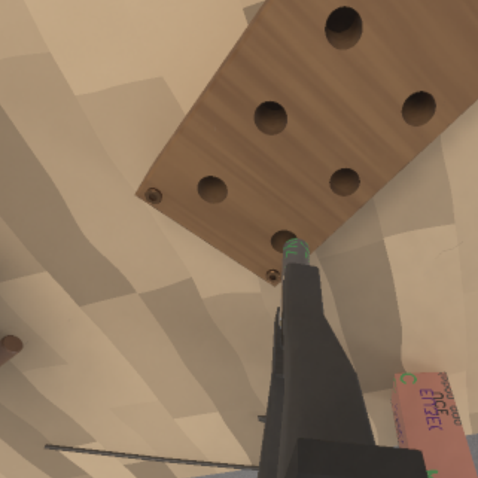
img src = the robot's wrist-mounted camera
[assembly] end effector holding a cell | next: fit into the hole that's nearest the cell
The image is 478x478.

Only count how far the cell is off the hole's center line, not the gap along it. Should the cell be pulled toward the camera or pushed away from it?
pulled
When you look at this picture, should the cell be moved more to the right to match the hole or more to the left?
left
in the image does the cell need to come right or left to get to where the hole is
left
